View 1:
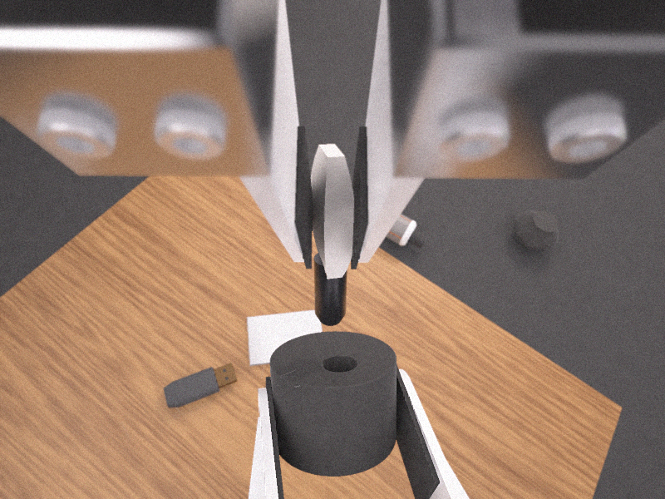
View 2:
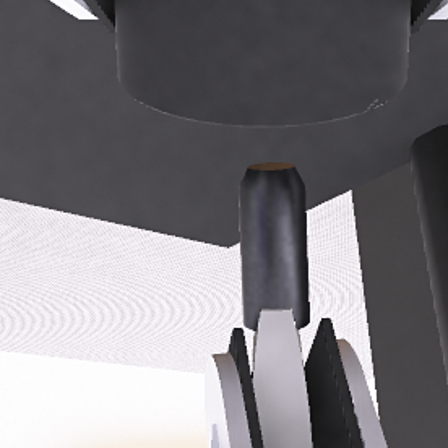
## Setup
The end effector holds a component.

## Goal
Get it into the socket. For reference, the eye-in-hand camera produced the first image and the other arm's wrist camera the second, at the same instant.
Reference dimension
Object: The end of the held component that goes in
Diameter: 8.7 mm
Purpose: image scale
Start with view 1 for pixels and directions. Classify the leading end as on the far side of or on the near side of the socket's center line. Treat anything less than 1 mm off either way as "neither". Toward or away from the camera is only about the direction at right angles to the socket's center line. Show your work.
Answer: View 1: leading end at (330, 319), socket at (339, 363)
View 2: leading end at (271, 166), socket at (257, 86)
Let g be the gap along the axis, d the offset away from view 1's camera, and s the offset to the right in view 1
s ≈ -2.3 mm
In view 1 it looks 12.1 mm out along the axis: 0.9 g + 0.44 d = 12.1
In view 2 it looks 10.4 mm out along the axis: 0.93 g - 0.36 d + 0.08 s = 10.4
Solving: g = 12.3 mm, d = 2.4 mm
Answer: Far side
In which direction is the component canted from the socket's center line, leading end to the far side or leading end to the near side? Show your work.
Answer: If it were straight, the component would be seen about 69° from end-on
It's seen about 52° from end-on
Its back end leans 69 - 52 = 17° to the near side, so its leading end points to the far side
Answer: Far side
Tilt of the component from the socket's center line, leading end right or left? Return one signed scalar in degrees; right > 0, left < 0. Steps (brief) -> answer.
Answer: Leading end at (330, 319)
30 mm back along its center line: (330, 223)
If it were straight, that would be at (327, 213)
The difference has a component of 3.4 px right
At about 3.87 px/mm, that's 3.4 / 3.87 = 0.9 mm
Its back end leans asin(0.9 / 30) = 2° that way, so its leading end points left
Answer: -2
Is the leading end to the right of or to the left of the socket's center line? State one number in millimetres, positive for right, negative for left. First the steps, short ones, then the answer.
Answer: Leading end at (330, 319), socket at (339, 363)
Gap along the axis ≈ 12.3 mm
Pushed straight in, it lands at (331, 359)
Its miss has a component of 8.2 px left
Scale that way ≈ 3.51 px/mm
Offset = 8.2 / 3.51 = 2.3 mm
Answer: -2.3
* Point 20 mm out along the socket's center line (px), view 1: (338, 295)
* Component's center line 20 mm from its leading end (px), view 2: (276, 321)
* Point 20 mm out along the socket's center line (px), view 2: (257, 230)
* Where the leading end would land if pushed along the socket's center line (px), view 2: (271, 77)
